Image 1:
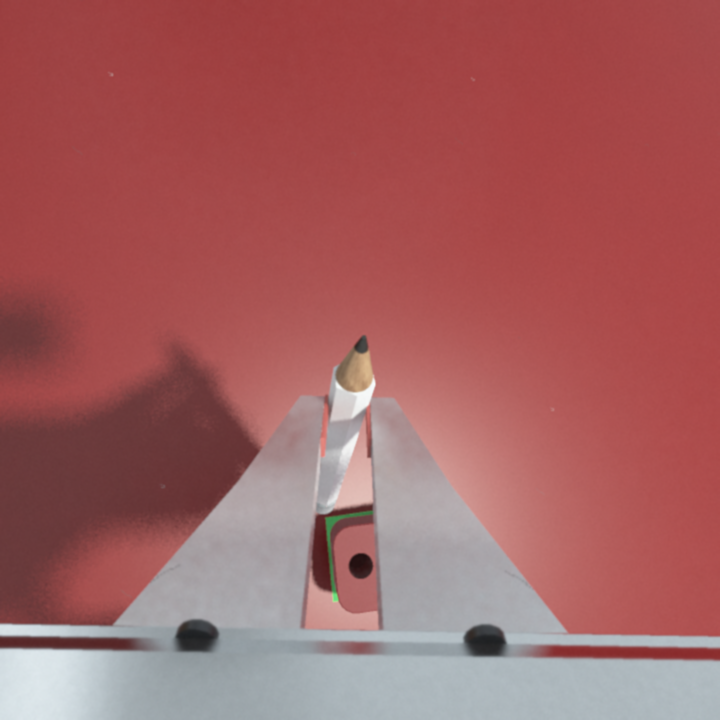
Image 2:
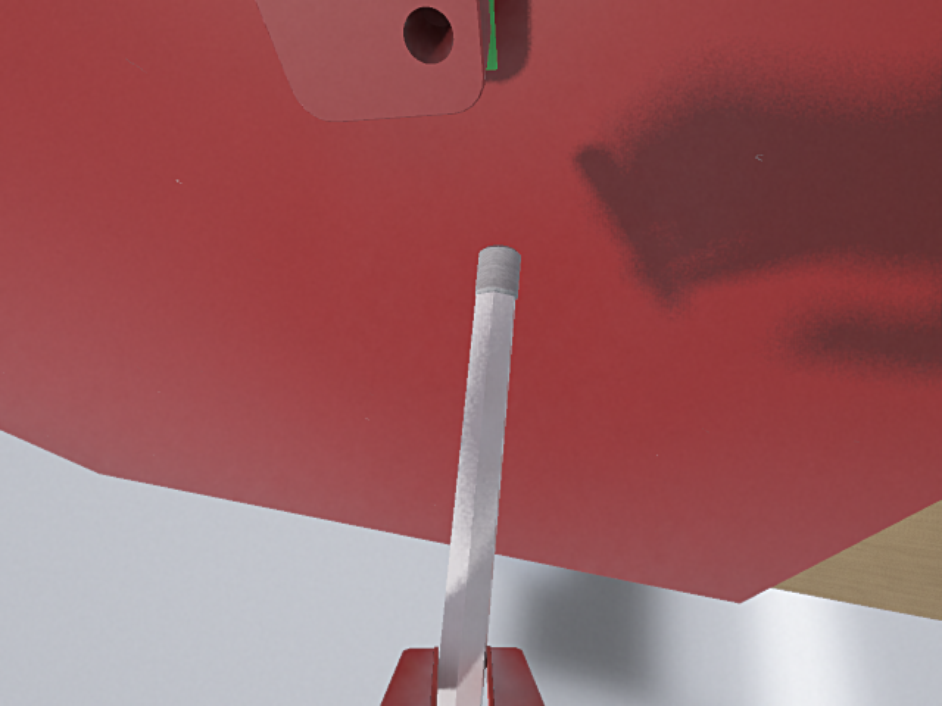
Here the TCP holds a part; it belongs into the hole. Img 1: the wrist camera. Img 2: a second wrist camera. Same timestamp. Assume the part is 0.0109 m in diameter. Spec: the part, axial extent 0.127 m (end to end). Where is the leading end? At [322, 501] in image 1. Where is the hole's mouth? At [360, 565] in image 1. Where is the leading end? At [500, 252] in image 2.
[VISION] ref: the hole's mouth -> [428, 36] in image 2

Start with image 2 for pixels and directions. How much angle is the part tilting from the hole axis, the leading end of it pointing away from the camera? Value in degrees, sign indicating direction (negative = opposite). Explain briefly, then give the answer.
If it were straight, the part would be seen about 43° from end-on
It's seen about 65° from end-on
Its rear end leans 65 - 43 = 22° away from the camera, so its leading end points toward the camera
=> -22
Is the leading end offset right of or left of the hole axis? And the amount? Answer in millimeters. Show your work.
Leading end at [500, 252], hole at [428, 36]
Gap along the axis ≈ 36.8 mm
Pushed straight in, it lands at [505, 168]
Its miss has a component of 94.1 px right
Scale that way ≈ 3.67 px/mm
Offset = 94.1 / 3.67 = 25.6 mm
=> right, 25.6 mm
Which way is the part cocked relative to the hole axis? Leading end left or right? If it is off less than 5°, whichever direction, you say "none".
none
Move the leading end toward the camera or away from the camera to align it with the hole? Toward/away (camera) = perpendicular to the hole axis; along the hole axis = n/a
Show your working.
Image 2: leading end at [500, 252], hole at [428, 36]
Image 1: leading end at [322, 501], hole at [360, 565]
Let g be the gap along the axis, d the offset away from image 2's camera, and s the offset to the right in image 2
s ≈ 25.6 mm
In image 2 it looks 36.2 mm out along the axis: 0.38 g + 0.9 d - 0.23 s = 36.2
In image 1 it looks -30.0 mm out along the axis: 0.25 g - 0.79 d - 0.56 s = -30.0
Solving: g = 36.5 mm, d = 31.4 mm
=> toward
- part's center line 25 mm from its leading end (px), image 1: [327, 484]
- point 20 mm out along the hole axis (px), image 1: [365, 576]
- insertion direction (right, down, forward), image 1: [-0.10, 0.17, 0.98]
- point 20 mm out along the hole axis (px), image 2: [416, 76]
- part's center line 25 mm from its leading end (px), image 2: [491, 346]
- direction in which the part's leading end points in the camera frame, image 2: [0.10, -0.97, 0.22]
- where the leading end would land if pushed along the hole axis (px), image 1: [319, 493]
